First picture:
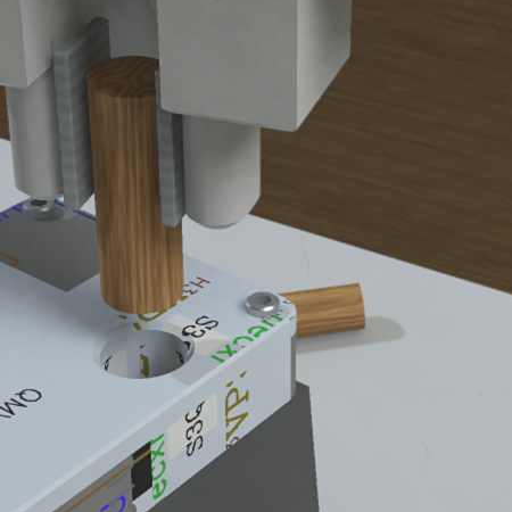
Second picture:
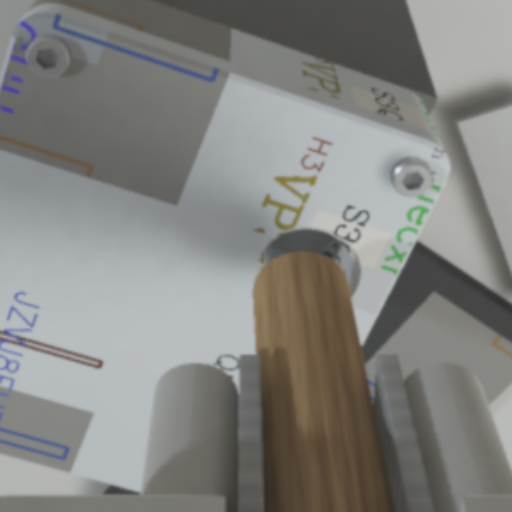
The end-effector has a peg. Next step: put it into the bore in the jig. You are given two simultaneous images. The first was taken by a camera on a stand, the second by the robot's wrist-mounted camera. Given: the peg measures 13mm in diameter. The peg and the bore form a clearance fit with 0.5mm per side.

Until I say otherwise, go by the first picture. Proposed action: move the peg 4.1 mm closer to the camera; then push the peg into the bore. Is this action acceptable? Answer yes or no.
No. Swing the peg's rear end 3.2° farther from the camera, pivoting on its tip. Then make that move, and push it straight in.
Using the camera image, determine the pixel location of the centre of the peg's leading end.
[142, 289]
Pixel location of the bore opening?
[143, 348]
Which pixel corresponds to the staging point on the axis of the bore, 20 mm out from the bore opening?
[138, 243]
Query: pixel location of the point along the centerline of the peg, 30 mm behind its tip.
[134, 129]
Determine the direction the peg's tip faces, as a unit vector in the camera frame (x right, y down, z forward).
[-0.10, 0.84, 0.53]
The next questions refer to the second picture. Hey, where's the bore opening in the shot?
[305, 273]
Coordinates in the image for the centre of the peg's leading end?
[300, 290]
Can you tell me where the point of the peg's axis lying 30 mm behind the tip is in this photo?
[326, 495]
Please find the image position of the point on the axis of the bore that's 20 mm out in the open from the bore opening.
[317, 376]
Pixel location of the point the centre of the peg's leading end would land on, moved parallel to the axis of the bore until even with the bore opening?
[296, 251]
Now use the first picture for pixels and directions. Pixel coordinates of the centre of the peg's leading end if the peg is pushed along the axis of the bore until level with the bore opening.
[144, 334]
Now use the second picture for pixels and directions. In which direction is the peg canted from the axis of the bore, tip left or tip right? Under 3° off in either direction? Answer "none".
none
